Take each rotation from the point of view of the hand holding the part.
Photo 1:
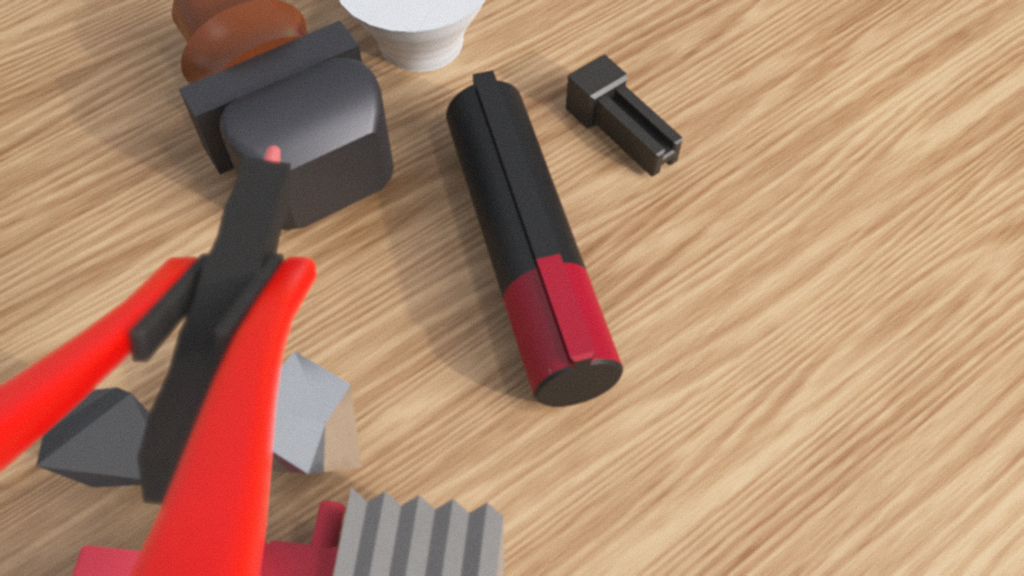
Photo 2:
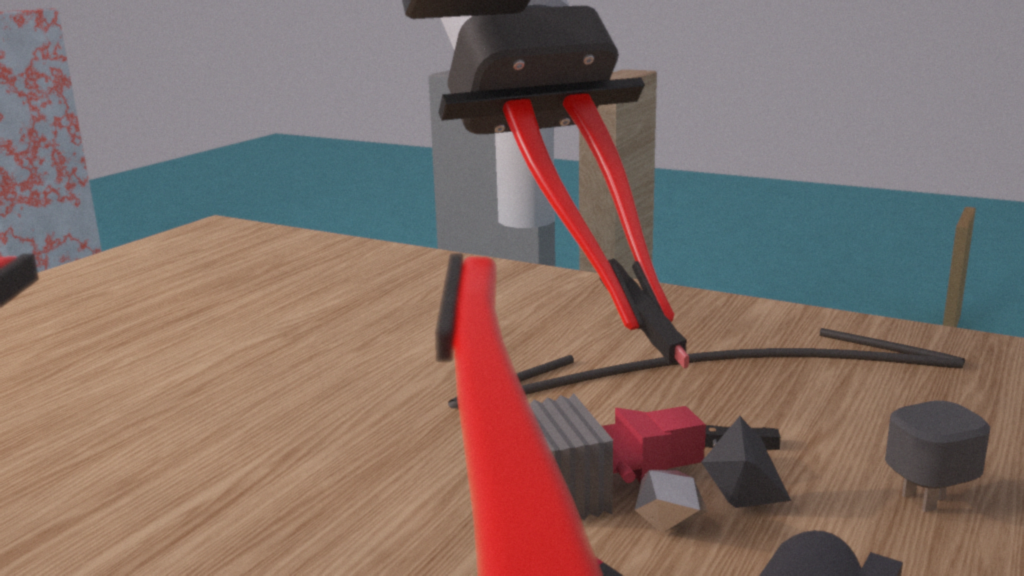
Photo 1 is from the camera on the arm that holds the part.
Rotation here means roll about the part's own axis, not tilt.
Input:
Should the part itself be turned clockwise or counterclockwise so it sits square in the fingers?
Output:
counterclockwise
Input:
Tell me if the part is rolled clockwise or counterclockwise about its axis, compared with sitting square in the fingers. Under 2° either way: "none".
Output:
clockwise
